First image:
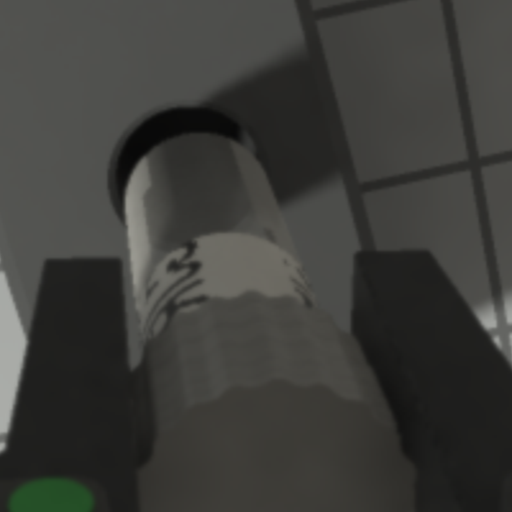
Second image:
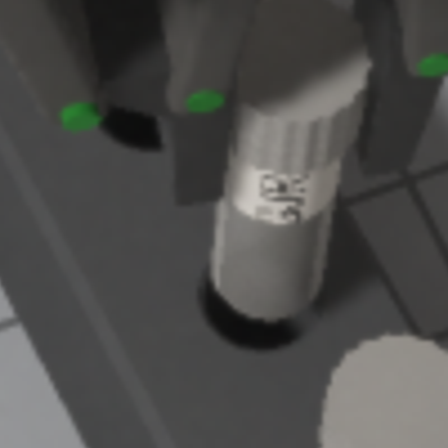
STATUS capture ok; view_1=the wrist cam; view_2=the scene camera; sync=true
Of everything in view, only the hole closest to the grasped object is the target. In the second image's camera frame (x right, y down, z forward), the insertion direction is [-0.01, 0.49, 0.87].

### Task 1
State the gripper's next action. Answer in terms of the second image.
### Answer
It's lined up and straight, so guide it straight in.
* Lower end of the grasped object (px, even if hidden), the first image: (197,199)
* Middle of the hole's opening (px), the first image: (188,178)
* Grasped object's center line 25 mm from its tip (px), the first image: (221,296)
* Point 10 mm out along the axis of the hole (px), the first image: (196,210)
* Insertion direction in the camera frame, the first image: [-0.02, -0.23, 0.97]
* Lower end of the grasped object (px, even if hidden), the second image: (267,273)
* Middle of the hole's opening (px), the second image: (261,295)
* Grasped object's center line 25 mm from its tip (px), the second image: (277,187)
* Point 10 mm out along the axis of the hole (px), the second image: (265,262)
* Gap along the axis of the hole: 0.0067 m
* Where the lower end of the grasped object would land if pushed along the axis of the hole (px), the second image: (264,294)
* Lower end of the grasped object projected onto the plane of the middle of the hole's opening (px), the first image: (192,178)
